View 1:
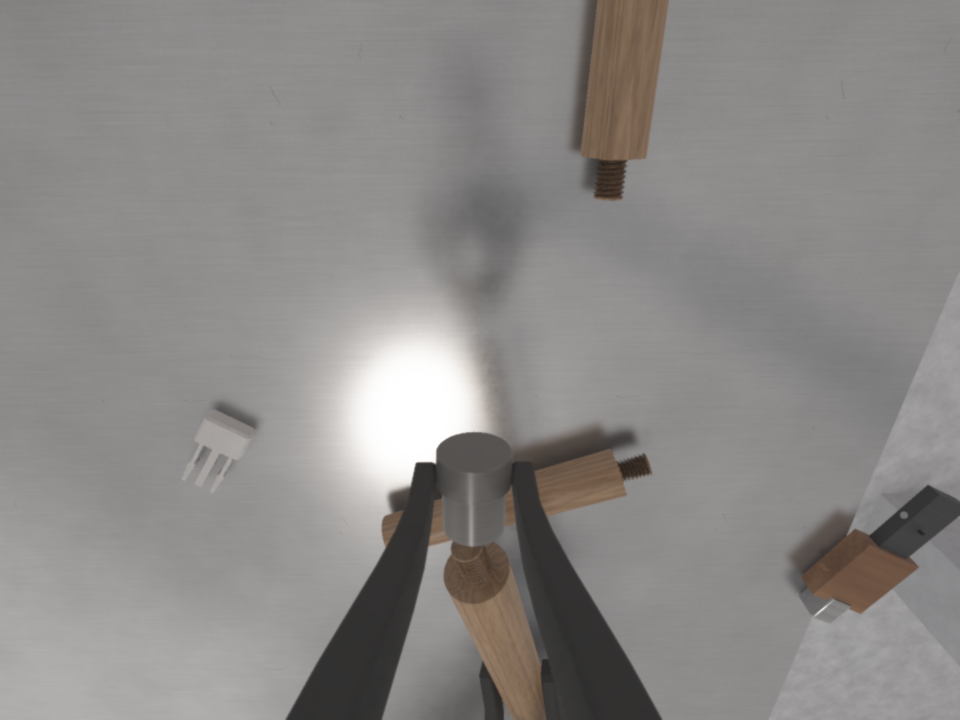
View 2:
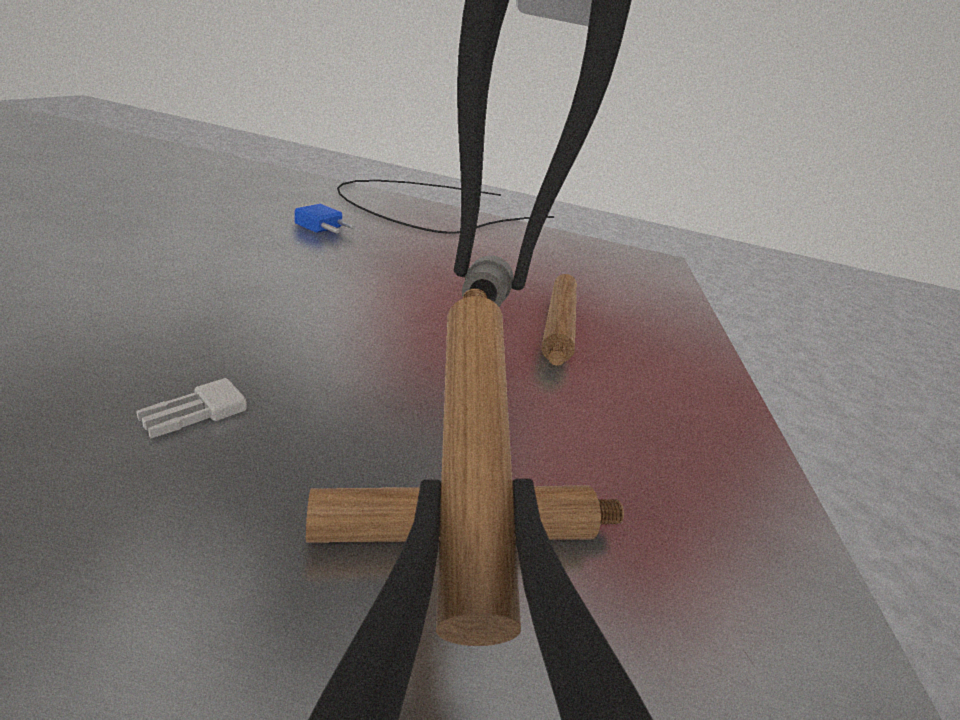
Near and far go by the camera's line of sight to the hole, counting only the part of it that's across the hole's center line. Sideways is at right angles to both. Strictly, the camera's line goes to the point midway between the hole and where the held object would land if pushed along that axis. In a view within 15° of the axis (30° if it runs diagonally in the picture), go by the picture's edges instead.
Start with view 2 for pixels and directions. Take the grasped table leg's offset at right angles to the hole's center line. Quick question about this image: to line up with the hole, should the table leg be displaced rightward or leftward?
It should be displaced rightward.
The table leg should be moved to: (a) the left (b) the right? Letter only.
b
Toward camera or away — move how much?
1.0 mm toward the camera.
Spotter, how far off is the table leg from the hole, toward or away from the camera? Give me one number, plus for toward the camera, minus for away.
-1.0 mm
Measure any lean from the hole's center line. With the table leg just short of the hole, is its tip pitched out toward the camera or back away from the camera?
Out toward the camera
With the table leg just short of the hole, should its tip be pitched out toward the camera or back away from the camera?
Back away from the camera
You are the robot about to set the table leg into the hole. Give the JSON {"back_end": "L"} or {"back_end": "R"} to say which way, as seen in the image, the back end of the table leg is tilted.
{"back_end": "R"}
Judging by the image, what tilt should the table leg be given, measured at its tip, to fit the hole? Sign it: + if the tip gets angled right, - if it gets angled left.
16°
